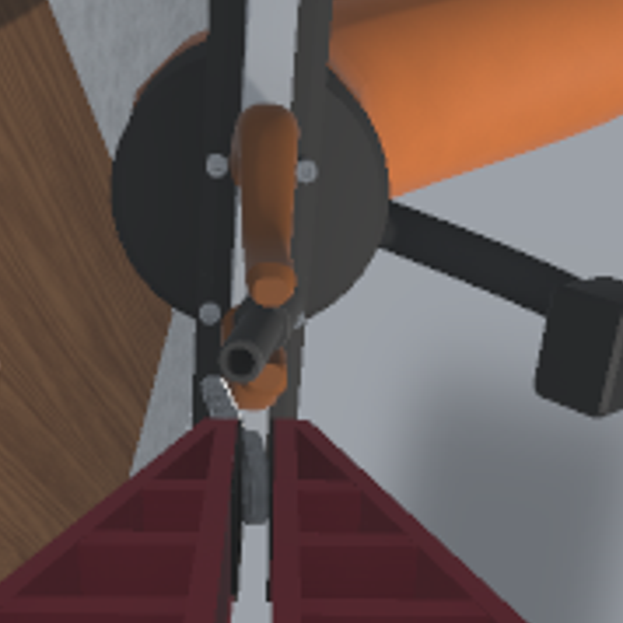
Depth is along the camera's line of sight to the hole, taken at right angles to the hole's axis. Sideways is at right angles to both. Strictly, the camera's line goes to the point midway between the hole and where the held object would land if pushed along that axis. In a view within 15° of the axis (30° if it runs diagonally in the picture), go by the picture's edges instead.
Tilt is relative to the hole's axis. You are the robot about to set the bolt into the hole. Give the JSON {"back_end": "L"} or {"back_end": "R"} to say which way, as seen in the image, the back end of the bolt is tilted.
{"back_end": "R"}
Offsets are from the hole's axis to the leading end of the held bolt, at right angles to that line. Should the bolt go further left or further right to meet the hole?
right
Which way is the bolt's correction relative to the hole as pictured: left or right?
Right
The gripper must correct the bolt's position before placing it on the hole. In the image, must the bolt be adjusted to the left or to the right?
To the right
